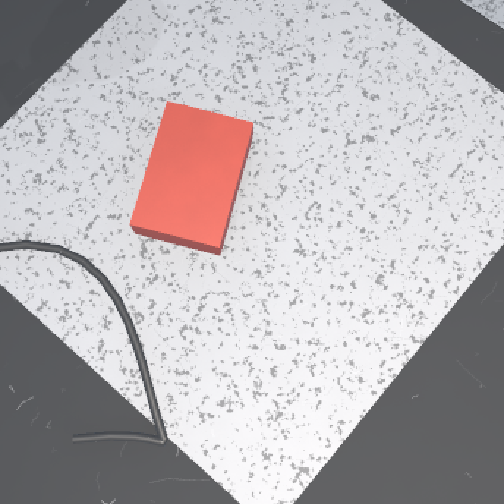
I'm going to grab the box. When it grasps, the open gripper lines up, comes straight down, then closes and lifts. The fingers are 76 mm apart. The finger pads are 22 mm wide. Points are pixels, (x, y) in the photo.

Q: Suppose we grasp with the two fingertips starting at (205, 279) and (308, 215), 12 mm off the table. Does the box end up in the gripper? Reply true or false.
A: false
